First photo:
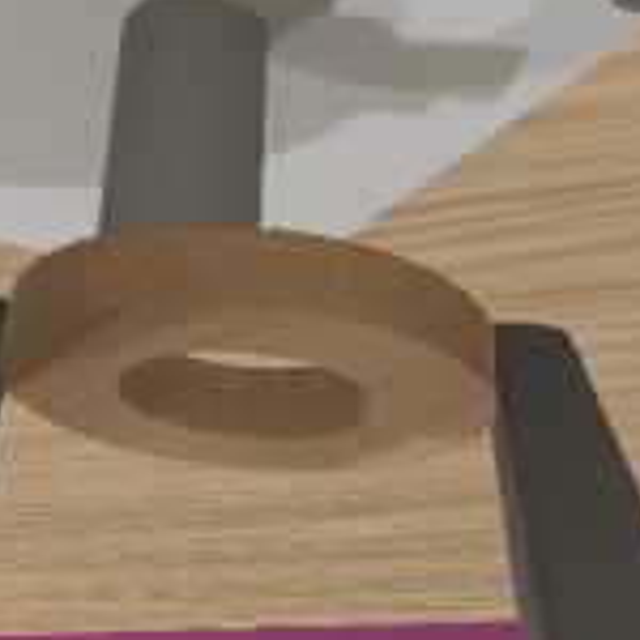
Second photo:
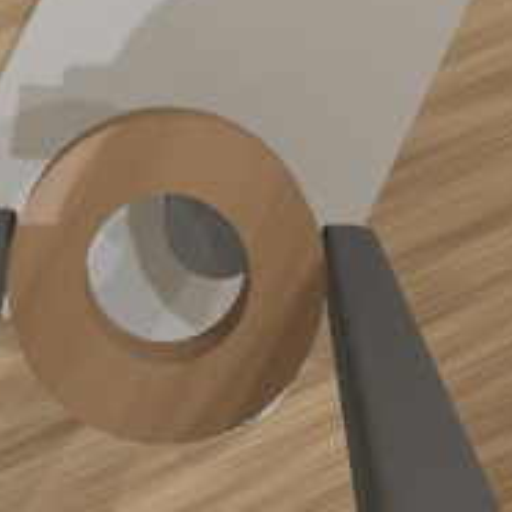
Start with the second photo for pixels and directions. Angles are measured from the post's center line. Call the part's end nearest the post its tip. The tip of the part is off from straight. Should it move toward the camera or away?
away

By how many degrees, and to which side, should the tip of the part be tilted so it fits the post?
2° to the right

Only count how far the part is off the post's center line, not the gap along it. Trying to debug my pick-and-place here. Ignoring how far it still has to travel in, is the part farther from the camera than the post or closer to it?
Farther

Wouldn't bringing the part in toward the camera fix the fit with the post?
Yes

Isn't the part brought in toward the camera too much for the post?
No

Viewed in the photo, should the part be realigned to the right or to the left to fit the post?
Right

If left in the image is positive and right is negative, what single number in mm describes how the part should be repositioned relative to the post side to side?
-6.1 mm

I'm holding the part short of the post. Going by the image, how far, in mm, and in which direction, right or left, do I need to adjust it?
6.1 mm, right
